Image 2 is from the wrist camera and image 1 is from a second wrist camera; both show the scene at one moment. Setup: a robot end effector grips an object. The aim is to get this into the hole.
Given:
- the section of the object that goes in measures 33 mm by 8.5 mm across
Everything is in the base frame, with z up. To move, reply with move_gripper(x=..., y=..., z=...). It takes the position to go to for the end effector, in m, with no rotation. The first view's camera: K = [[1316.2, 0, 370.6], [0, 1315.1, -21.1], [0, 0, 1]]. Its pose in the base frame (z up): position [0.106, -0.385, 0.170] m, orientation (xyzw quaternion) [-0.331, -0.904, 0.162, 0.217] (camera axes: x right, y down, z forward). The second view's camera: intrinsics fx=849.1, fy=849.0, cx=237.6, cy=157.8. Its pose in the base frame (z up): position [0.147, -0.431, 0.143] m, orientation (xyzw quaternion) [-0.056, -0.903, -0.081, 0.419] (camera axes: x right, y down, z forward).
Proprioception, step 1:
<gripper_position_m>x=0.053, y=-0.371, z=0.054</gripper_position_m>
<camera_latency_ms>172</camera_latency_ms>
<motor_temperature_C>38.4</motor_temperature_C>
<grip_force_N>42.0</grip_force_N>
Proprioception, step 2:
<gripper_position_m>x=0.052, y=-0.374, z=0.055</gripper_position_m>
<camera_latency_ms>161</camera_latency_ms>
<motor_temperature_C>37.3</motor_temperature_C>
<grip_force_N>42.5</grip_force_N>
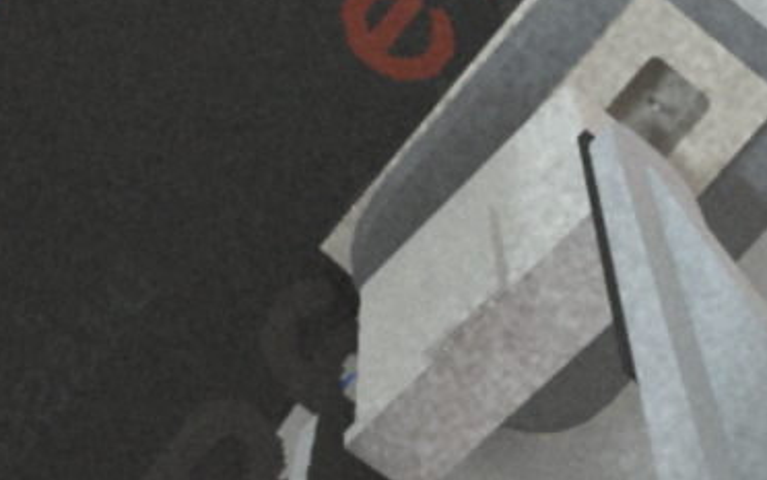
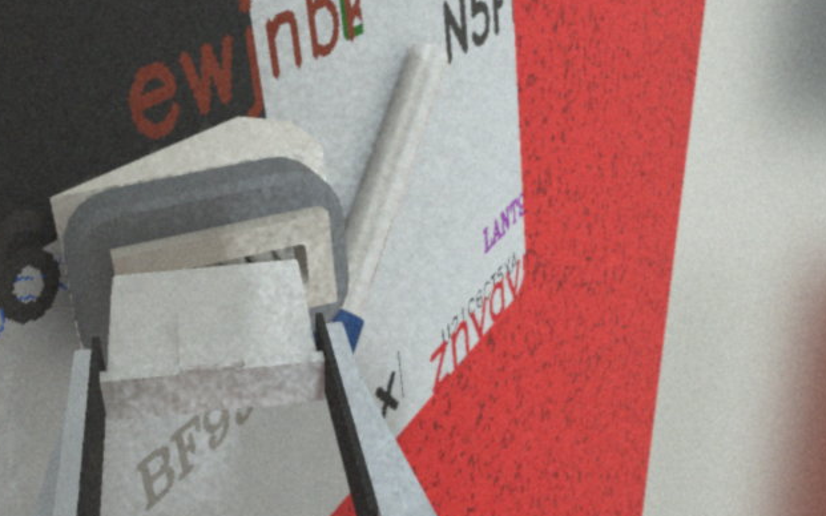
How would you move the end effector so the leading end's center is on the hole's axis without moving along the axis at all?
move_gripper(x=0.045, y=-0.366, z=0.059)
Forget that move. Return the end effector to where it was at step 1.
move_gripper(x=0.053, y=-0.371, z=0.054)
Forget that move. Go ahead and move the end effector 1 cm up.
move_gripper(x=0.052, y=-0.374, z=0.065)
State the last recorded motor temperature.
37.3 C
